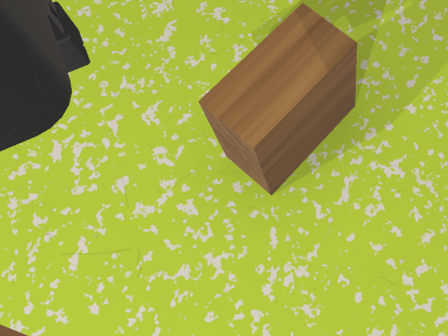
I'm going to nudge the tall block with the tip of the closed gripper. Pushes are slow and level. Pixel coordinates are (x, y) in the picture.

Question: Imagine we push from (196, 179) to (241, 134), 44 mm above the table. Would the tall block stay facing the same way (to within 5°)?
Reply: Yes.
